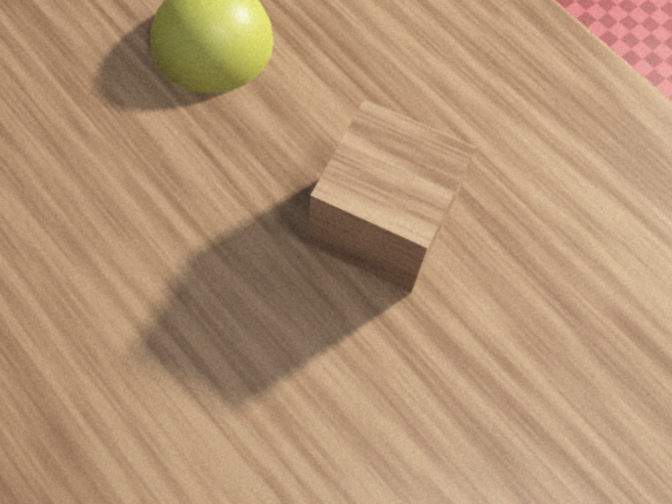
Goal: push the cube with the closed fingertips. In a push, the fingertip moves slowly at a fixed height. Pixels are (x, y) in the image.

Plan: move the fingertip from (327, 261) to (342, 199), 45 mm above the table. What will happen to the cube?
It slides, and turns clockwise by about 10° (seen from above).
